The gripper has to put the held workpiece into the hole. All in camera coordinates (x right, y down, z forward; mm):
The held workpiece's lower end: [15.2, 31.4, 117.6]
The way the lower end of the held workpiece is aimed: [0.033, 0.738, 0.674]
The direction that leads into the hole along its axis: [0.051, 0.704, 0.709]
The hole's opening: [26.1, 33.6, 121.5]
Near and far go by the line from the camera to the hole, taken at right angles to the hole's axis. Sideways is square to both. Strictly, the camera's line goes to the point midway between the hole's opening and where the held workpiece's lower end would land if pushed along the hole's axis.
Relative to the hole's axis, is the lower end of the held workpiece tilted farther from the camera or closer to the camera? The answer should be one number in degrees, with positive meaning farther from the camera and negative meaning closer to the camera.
-2.9

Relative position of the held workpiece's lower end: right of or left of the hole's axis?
left

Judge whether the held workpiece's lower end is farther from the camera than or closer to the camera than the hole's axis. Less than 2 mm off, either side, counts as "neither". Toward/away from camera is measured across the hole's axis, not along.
closer
